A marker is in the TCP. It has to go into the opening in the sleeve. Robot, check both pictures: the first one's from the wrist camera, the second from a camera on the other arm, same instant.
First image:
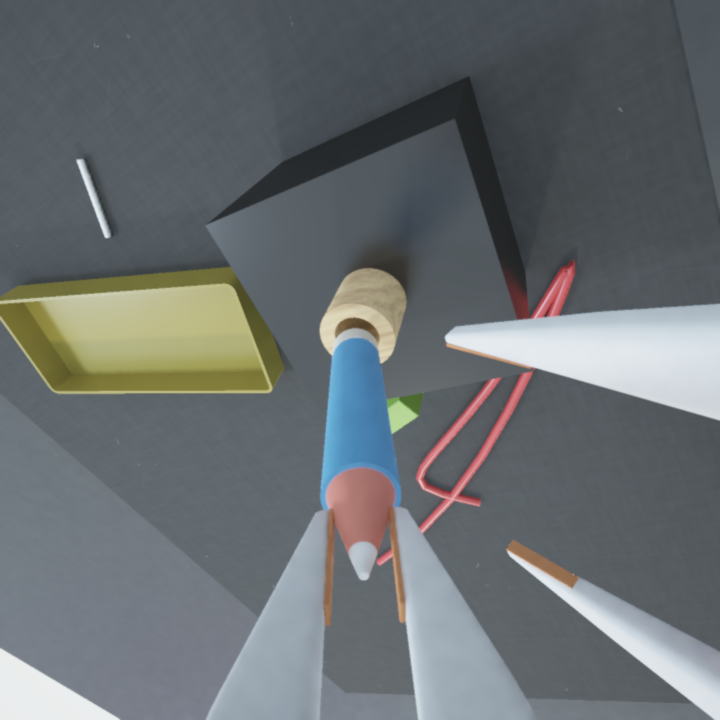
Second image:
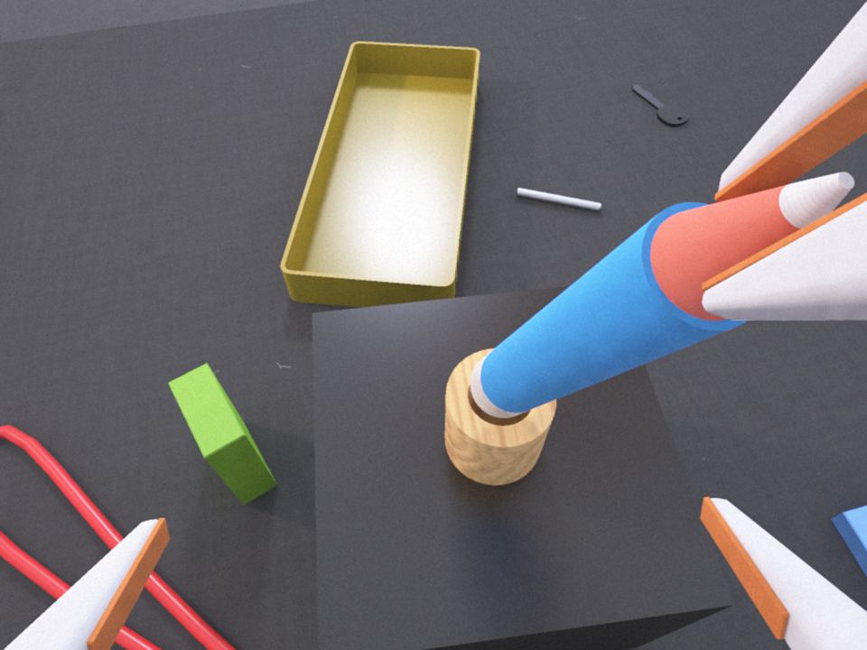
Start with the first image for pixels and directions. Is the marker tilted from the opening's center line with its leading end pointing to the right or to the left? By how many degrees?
Left, 8 degrees
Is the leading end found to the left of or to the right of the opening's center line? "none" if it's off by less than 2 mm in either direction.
none
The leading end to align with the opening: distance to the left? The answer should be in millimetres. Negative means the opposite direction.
1.4
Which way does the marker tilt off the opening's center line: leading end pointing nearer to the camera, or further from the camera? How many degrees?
Further, 20 degrees
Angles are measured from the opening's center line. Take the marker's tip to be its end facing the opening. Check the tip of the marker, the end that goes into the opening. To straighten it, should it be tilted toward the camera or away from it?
Toward the camera
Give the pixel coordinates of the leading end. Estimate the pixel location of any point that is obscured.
(355, 349)
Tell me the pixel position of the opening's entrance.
(357, 337)
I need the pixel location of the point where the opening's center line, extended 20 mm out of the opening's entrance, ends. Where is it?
(345, 365)
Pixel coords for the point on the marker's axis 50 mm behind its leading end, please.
(357, 403)
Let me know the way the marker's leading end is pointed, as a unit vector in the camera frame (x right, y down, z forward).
[-0.02, -0.37, 0.93]
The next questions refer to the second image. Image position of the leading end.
(501, 385)
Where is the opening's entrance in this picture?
(501, 395)
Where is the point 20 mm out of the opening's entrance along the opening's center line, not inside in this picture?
(507, 361)
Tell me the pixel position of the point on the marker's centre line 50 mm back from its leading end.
(569, 345)
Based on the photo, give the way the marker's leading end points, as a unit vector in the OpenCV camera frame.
[-0.18, 0.27, 0.95]
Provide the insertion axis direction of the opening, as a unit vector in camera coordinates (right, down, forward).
[0.01, 0.56, 0.83]
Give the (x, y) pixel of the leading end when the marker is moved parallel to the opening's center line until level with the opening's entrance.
(498, 398)
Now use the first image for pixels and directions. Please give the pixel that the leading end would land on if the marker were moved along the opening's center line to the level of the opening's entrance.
(360, 338)
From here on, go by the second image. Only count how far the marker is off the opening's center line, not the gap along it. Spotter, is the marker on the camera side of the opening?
Yes
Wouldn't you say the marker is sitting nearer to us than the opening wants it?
Yes
